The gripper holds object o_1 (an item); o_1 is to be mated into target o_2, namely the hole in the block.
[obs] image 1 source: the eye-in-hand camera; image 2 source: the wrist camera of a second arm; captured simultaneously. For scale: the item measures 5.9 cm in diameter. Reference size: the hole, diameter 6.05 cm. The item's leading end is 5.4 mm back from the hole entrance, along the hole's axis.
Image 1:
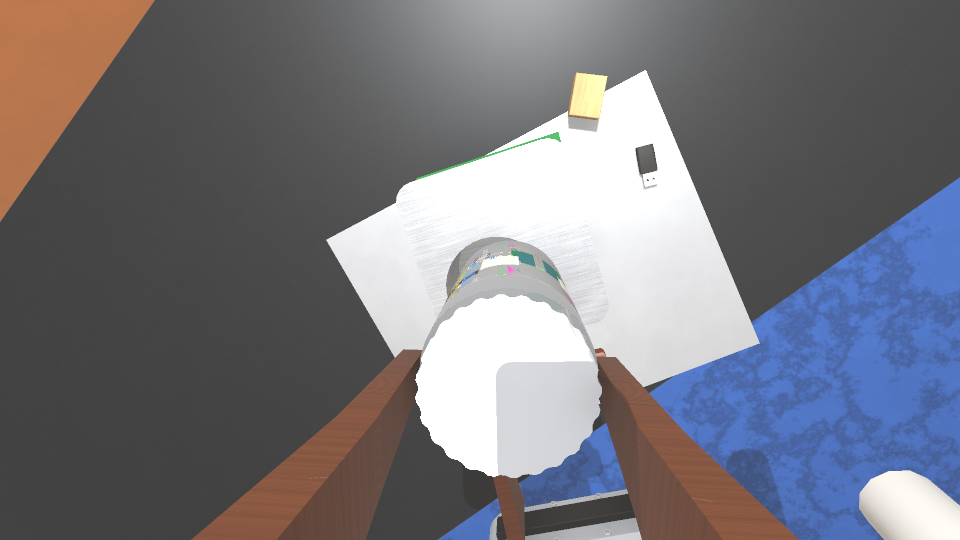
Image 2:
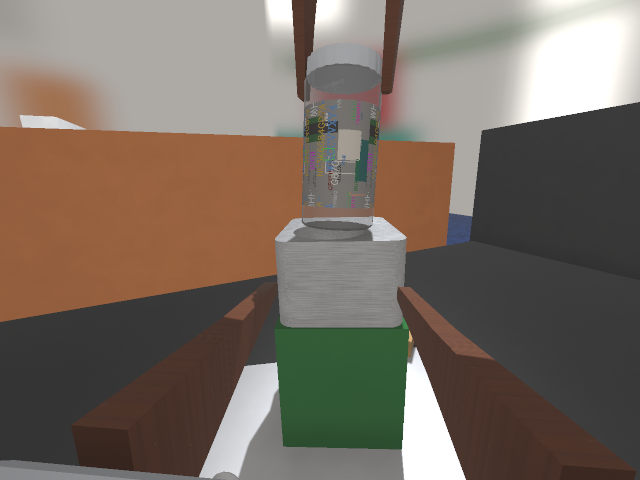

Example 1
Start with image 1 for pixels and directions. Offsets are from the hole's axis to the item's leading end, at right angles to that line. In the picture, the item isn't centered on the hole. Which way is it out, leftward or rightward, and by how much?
Rightward, 7.2 mm
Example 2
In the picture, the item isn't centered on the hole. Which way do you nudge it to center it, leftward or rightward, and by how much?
Leftward, 7.2 mm
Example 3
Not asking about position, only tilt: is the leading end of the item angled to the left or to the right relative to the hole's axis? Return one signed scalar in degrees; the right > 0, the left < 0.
-2
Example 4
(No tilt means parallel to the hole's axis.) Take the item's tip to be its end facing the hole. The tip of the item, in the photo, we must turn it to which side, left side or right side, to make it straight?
right
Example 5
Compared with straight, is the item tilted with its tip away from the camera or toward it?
It's tilted with its tip away from the camera.
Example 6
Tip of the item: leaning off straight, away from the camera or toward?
Away
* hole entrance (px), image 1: (497, 287)
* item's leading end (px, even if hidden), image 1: (509, 291)
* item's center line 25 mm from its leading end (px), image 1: (509, 303)
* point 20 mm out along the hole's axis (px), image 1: (494, 299)
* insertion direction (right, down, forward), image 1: [0.11, -0.25, 0.96]
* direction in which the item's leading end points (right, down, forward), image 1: [0.07, -0.19, 0.98]
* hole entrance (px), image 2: (328, 230)
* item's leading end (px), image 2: (336, 225)
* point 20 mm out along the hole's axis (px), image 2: (328, 207)
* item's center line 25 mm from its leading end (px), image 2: (338, 195)
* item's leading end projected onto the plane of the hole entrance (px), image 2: (336, 231)
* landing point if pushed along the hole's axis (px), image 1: (510, 288)
